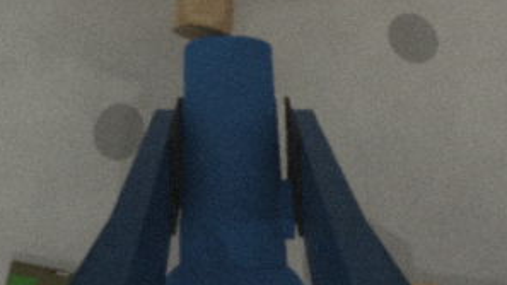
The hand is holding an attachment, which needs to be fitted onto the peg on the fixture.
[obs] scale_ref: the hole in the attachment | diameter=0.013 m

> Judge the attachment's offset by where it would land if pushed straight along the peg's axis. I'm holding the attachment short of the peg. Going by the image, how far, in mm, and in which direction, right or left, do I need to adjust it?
5.8 mm, left

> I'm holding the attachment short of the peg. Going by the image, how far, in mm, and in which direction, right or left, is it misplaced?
5.8 mm, right

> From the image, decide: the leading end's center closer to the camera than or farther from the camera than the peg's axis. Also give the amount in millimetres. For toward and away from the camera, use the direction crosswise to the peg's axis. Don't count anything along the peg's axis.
1.6 mm farther

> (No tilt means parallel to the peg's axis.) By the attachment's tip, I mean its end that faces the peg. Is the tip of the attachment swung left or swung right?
It's swung left.

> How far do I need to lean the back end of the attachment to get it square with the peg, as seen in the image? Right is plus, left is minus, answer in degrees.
-7.9°
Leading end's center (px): (227, 47)
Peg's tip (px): (201, 34)
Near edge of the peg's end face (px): (202, 26)
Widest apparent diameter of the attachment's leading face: 87 px
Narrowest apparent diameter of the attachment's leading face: 23 px
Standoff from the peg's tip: 1.4 mm
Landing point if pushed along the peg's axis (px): (228, 40)
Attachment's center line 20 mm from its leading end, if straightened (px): (216, 153)
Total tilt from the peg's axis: 7.9°
